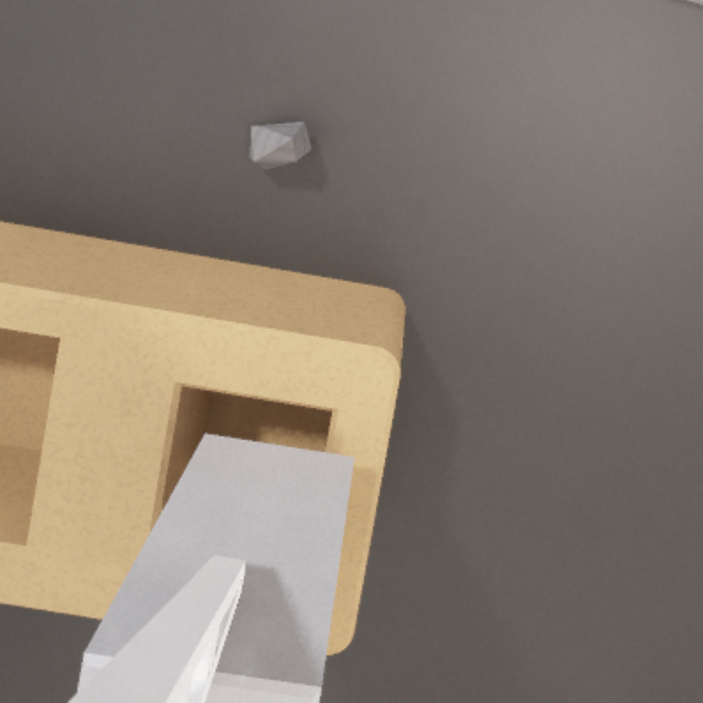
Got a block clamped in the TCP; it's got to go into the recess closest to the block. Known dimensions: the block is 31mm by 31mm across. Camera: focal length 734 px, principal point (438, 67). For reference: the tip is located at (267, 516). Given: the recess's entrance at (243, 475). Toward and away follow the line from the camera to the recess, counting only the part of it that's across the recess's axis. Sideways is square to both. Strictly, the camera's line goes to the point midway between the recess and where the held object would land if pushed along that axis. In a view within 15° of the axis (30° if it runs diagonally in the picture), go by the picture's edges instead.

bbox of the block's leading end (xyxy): [185, 436, 349, 596]
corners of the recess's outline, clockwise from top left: (179, 388), (331, 414), (305, 561), (154, 536)
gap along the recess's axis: 9 mm
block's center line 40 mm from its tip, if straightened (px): (210, 687)
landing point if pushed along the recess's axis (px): (276, 489)
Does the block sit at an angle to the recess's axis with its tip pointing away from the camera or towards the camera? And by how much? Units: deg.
away, 2.1 deg
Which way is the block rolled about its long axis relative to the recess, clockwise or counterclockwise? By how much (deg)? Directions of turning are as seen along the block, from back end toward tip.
0.0 deg
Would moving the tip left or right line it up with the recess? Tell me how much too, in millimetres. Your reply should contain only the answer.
left, 8 mm
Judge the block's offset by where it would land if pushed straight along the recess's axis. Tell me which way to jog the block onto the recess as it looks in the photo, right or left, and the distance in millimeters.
Left, 8 millimeters
